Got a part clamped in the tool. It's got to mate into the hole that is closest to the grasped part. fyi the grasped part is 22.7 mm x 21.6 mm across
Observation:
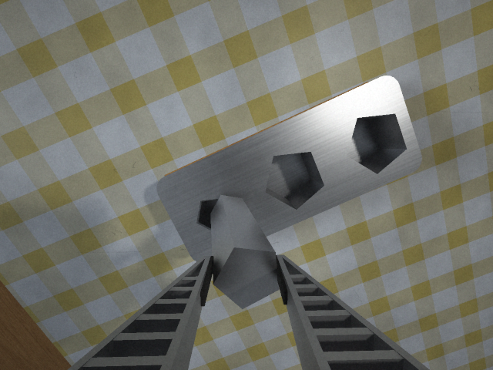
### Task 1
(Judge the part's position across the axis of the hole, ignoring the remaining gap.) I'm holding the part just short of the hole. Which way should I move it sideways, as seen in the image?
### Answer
Left.
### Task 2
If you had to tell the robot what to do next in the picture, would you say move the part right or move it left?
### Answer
I'd say move it left.
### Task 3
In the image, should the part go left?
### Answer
Yes
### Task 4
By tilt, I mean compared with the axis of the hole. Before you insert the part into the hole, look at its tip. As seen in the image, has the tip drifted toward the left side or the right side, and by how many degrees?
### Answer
The left side, 8 degrees
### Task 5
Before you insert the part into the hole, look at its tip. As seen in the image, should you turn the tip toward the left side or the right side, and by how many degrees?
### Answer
The right side, 8 degrees
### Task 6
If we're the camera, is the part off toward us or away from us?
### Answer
toward us
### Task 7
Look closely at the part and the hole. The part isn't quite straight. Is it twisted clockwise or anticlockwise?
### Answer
clockwise
